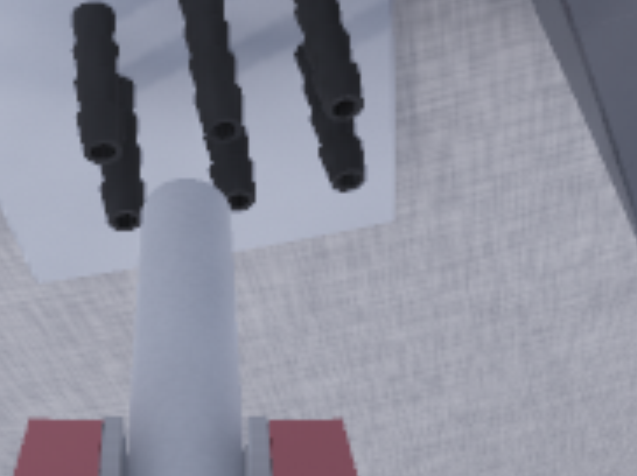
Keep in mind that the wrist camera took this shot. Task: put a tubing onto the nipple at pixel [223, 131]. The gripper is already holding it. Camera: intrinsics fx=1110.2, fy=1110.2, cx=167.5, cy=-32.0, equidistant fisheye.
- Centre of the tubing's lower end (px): (186, 214)
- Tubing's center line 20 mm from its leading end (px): (186, 321)
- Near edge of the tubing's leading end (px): (181, 177)
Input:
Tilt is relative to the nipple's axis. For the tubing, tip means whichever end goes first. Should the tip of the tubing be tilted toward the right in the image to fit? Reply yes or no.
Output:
no
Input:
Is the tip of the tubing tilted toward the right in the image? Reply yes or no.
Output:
yes
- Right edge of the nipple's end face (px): (243, 127)
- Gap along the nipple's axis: 10 mm
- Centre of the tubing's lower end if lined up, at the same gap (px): (235, 197)
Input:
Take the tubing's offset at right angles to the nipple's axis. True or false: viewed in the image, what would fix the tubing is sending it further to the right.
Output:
True
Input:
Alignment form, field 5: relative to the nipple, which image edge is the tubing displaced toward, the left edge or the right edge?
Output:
Left edge
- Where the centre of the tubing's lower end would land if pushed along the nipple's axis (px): (177, 147)
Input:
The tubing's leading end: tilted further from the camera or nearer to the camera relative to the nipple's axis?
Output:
Further
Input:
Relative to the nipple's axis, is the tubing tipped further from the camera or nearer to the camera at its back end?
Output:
Nearer
